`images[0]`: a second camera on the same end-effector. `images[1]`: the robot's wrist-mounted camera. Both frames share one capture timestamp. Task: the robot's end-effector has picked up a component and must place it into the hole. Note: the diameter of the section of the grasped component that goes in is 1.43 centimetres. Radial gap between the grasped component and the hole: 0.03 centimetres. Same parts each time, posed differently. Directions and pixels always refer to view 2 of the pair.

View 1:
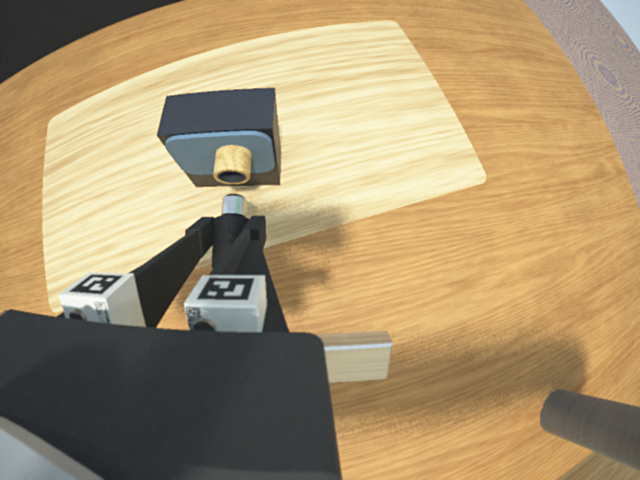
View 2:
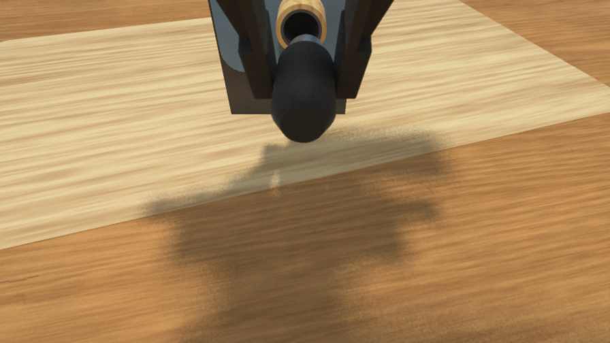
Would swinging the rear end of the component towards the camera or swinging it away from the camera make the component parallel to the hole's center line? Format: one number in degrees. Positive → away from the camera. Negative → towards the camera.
-1

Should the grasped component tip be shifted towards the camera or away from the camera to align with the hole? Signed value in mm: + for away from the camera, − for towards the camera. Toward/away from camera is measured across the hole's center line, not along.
-2.8
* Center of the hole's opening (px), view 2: (301, 30)
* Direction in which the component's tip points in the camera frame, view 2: [0.03, -0.74, 0.67]

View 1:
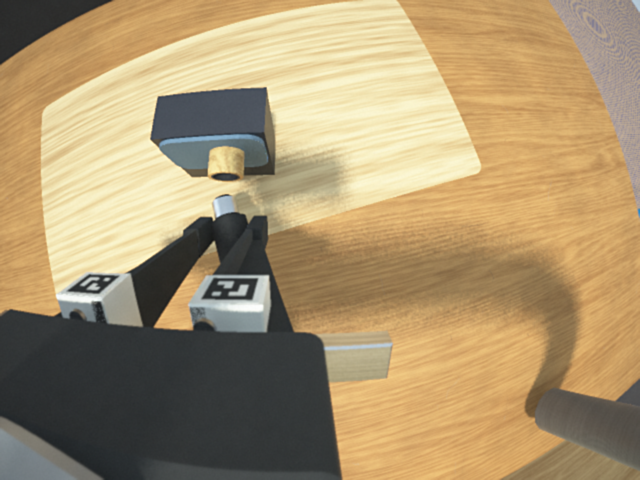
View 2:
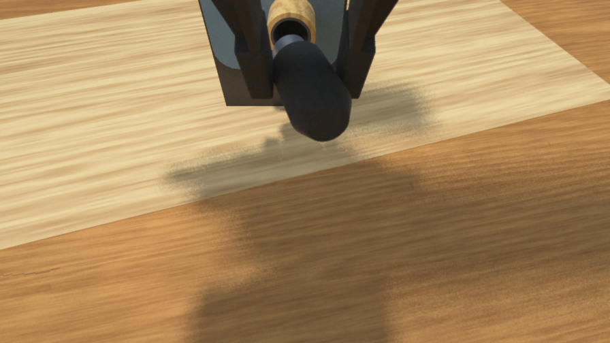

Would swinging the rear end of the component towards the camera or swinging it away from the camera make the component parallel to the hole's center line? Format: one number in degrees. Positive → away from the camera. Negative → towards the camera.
+7

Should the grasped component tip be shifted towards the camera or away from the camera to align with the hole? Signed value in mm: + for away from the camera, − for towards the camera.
+2.5
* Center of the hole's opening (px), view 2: (290, 37)
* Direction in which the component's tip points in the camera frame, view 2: [-0.29, -0.72, 0.63]

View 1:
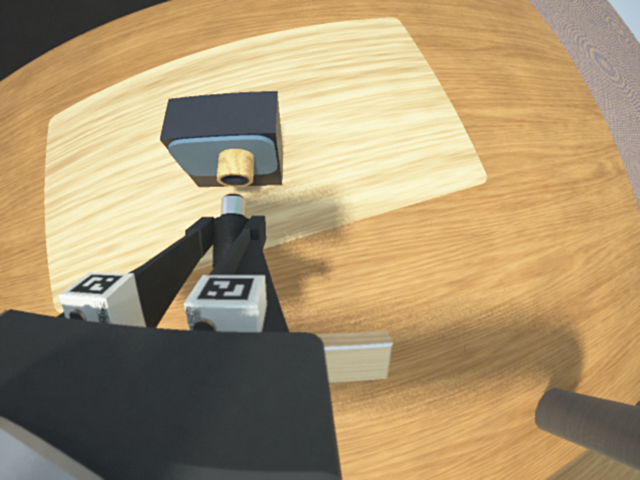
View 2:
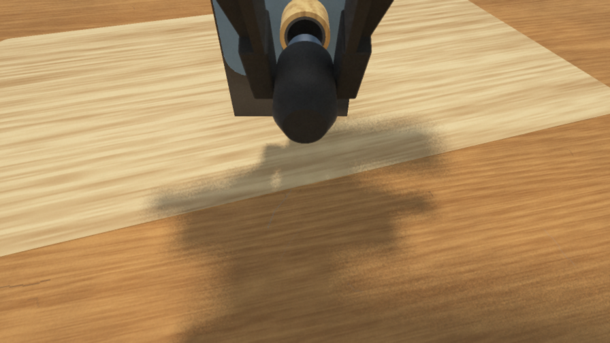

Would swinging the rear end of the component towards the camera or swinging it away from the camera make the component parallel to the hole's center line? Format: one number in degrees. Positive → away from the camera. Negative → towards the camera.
0

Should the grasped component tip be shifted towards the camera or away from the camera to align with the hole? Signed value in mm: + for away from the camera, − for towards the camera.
0.0
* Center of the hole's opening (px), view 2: (304, 37)
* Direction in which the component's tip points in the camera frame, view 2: [0.00, -0.75, 0.66]

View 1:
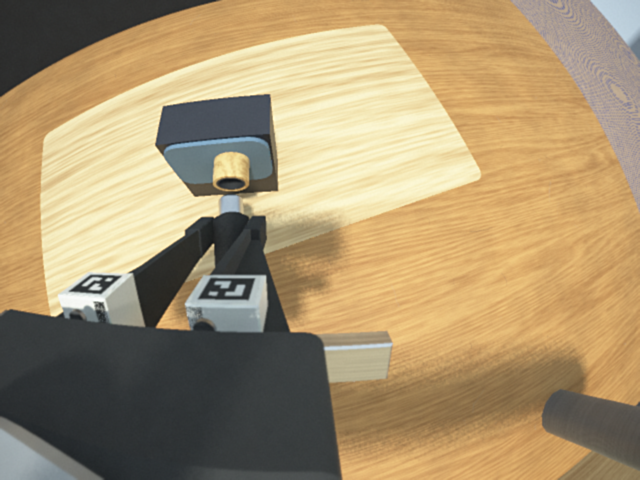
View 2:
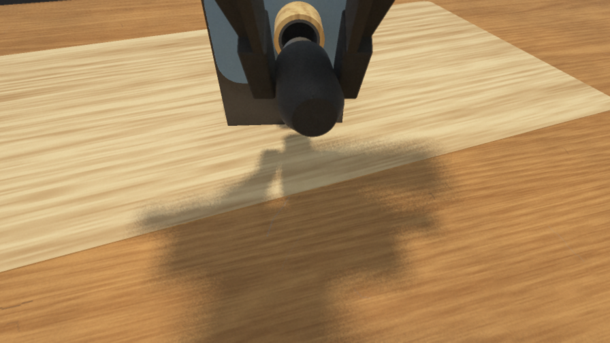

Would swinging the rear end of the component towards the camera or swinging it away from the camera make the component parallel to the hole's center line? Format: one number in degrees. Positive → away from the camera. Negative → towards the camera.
+2

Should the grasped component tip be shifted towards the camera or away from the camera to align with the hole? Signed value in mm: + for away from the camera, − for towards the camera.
-1.8
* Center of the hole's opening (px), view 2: (299, 40)
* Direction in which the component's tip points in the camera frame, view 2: [-0.11, -0.68, 0.73]
